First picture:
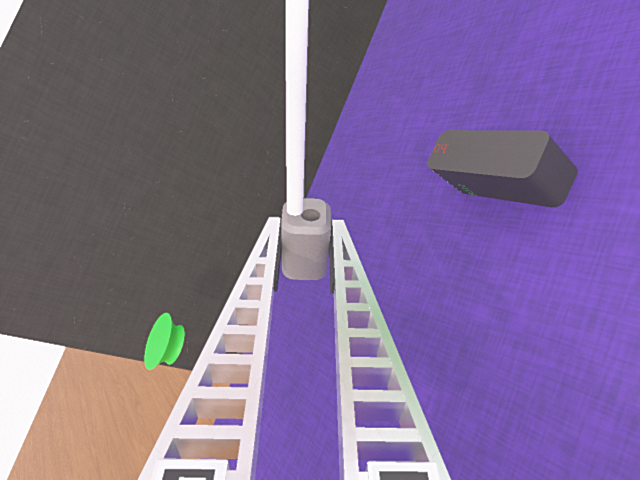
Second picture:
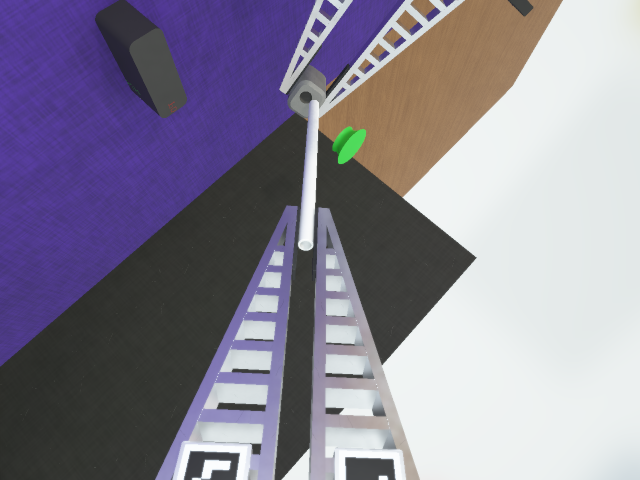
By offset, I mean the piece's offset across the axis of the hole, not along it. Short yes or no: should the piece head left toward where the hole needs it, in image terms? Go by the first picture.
No
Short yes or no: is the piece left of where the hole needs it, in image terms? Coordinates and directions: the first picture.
Yes
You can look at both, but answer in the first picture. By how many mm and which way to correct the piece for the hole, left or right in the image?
6 mm right
